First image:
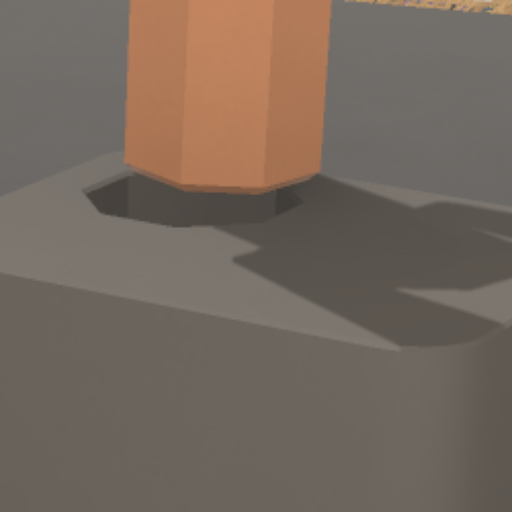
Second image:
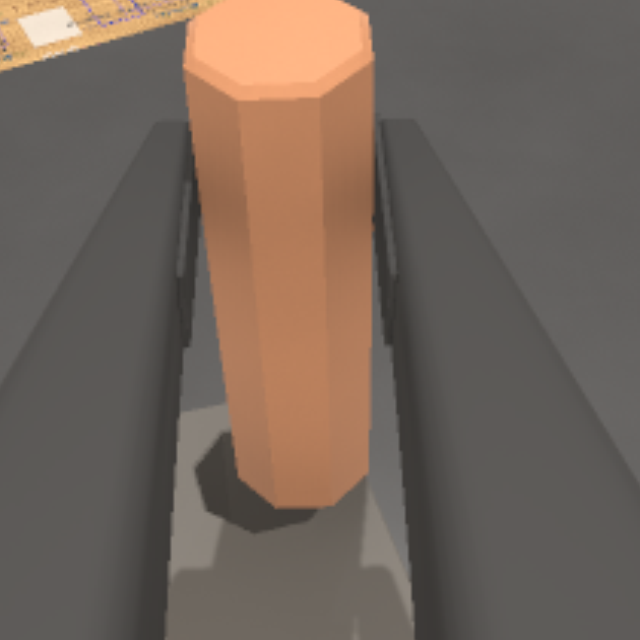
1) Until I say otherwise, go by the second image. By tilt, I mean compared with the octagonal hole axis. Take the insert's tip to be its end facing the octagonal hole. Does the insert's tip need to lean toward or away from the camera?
It needs to lean toward the camera.
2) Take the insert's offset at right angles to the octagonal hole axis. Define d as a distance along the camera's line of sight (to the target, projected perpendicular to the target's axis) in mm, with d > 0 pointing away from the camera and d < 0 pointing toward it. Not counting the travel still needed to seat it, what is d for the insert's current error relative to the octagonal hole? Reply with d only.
2.0
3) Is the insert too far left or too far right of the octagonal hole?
right
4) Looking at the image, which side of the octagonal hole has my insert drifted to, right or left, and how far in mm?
Right, 6.7 mm
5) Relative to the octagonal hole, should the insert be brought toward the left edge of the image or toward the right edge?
It should be brought toward the left edge.
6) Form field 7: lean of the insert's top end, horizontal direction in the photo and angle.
Left, 2°
